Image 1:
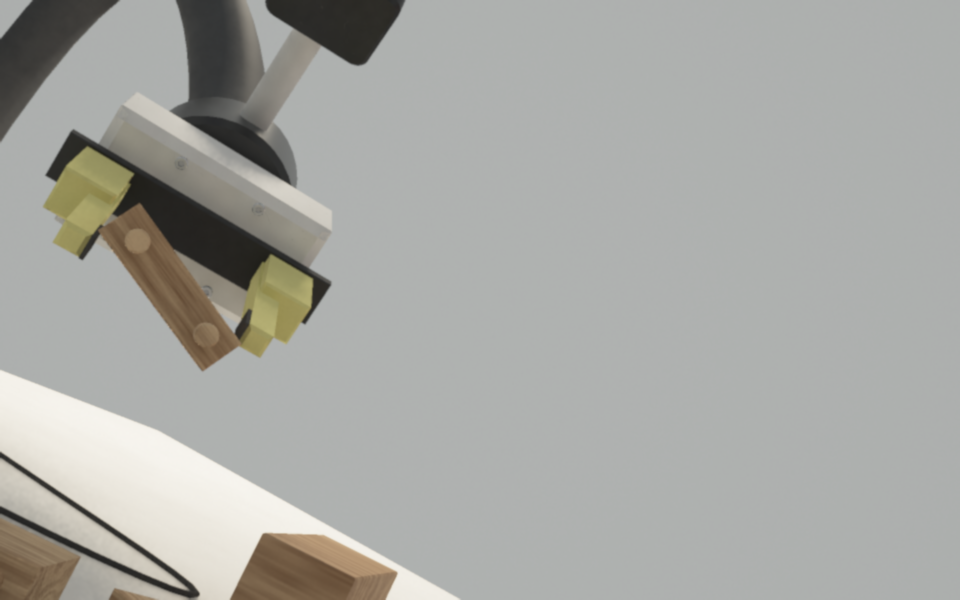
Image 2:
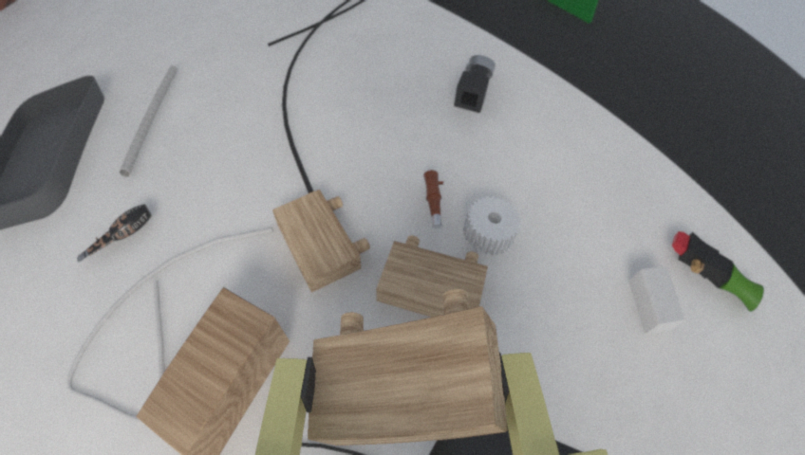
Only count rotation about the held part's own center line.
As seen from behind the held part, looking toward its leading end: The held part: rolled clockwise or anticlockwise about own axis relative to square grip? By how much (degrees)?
Anticlockwise, 25°

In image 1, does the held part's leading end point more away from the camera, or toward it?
Toward

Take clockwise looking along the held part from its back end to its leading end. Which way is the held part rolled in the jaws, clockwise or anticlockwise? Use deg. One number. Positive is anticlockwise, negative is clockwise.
+25
